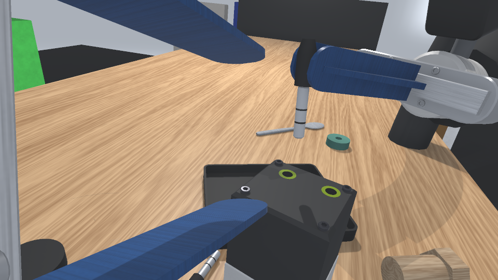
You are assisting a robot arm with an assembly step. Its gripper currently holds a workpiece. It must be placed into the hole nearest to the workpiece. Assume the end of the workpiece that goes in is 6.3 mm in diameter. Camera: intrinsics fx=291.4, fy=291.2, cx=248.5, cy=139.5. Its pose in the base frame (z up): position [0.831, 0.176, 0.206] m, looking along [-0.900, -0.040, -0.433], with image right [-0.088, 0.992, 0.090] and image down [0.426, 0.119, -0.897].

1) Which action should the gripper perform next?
Tilt the workpiece's tail end 4° to the right and 7° nearer to the camera, pivoting on its tip. Move the workpiece 3 mm to the left and 1 mm further from the camera. Then push it straight in.

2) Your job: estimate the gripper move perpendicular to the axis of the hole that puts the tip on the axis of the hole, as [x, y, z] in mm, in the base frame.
[-1.0, -2.5, 0.0]

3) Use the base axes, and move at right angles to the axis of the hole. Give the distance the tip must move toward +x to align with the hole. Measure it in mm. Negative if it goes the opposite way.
-1

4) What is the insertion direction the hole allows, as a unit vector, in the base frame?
[0.00, 0.00, -1.00]

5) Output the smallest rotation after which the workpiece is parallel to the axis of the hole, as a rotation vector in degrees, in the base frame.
[-3, 7, 0]

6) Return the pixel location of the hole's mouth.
[287, 174]

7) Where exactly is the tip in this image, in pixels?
[298, 137]

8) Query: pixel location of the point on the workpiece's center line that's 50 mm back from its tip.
[307, 47]

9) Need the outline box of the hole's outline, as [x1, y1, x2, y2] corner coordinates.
[282, 171, 292, 177]

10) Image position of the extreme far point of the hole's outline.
[288, 171]

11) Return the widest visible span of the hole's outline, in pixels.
11 px

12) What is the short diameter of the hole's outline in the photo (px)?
6 px

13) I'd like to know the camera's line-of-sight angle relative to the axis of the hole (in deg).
59°

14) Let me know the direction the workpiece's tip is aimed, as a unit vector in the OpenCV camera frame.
[-0.04, 0.95, 0.32]

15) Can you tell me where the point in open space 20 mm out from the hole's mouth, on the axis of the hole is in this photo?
[292, 145]

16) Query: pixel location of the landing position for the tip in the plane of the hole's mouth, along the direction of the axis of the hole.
[291, 175]

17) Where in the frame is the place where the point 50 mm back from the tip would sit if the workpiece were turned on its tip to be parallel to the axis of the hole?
[314, 48]

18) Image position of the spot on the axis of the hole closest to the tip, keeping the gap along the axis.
[294, 136]
